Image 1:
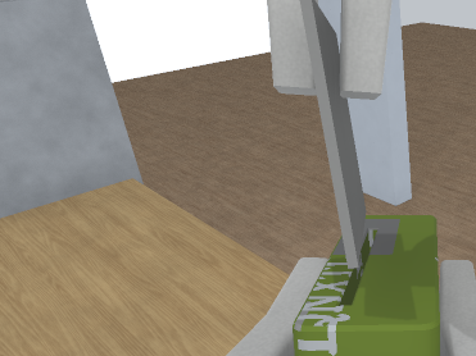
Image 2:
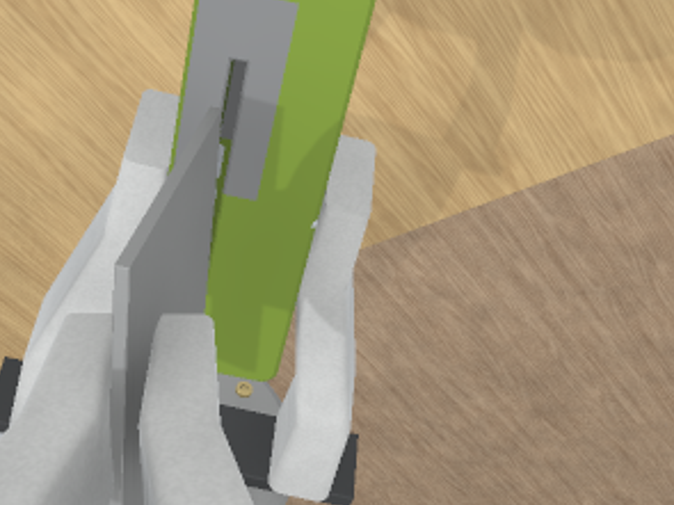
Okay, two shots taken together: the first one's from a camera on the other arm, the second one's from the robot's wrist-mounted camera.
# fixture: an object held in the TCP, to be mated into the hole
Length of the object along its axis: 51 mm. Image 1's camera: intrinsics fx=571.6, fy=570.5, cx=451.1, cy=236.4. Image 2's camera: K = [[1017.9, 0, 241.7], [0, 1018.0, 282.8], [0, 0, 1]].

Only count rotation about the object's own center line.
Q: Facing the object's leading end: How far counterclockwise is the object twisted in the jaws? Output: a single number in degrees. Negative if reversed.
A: 5.5
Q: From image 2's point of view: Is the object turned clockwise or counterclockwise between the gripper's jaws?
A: Clockwise
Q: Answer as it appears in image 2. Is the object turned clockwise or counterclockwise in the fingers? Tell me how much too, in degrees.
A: Clockwise, 5.5°
